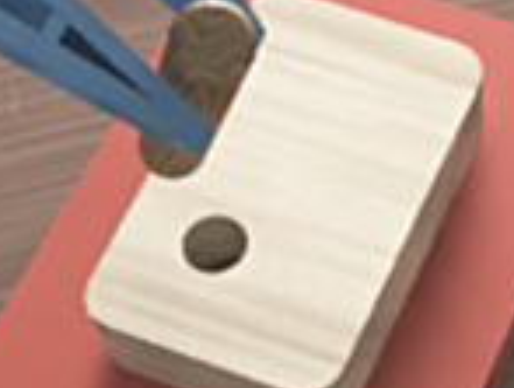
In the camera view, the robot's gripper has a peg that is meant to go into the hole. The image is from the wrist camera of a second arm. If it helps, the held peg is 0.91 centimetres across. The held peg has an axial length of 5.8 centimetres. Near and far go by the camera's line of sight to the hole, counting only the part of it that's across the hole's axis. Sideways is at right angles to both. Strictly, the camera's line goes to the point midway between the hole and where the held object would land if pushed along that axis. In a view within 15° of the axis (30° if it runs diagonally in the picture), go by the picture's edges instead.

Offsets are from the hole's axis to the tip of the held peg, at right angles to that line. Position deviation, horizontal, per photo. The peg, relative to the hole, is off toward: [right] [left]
Left
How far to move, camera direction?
0.9 mm toward the camera.
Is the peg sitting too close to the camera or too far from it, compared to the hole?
Too far
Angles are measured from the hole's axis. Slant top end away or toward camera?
away
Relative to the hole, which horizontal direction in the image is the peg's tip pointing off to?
Left
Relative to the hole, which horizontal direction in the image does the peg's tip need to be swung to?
Right
